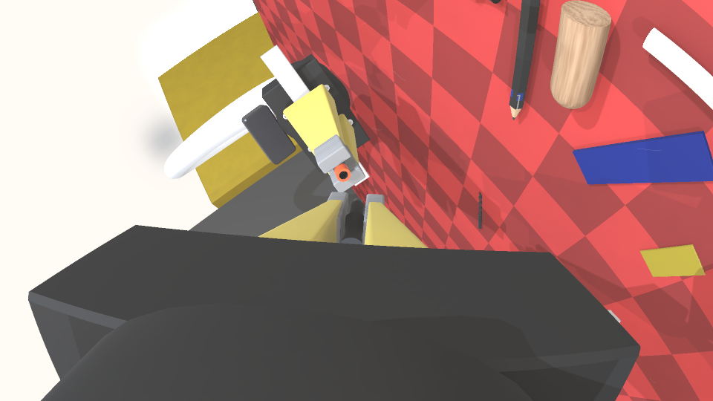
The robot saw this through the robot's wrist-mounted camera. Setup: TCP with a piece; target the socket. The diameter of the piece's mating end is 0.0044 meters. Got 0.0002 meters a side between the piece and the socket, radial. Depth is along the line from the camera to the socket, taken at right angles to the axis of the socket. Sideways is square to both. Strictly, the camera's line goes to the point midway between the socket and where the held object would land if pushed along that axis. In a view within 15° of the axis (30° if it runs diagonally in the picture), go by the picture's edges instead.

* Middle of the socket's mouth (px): (343, 175)
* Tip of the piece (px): (358, 201)
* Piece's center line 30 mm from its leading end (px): (353, 231)
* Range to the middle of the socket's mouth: 19.3 cm
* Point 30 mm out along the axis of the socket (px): (356, 203)
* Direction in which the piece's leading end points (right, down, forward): [0.06, -0.39, 0.92]
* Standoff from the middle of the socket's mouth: 25.0 mm
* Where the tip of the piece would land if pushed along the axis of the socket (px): (347, 178)
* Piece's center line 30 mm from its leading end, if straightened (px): (375, 238)
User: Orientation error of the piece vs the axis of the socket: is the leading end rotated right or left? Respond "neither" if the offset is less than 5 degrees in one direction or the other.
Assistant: Right
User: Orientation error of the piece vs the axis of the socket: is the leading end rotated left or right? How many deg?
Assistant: Right, 13 degrees
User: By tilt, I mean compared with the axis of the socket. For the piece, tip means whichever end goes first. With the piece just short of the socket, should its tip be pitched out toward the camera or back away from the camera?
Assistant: Out toward the camera
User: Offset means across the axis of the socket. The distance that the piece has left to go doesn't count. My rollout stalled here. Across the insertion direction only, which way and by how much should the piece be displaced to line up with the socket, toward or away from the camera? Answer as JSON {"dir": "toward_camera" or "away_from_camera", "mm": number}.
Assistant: {"dir": "toward_camera", "mm": 2.7}
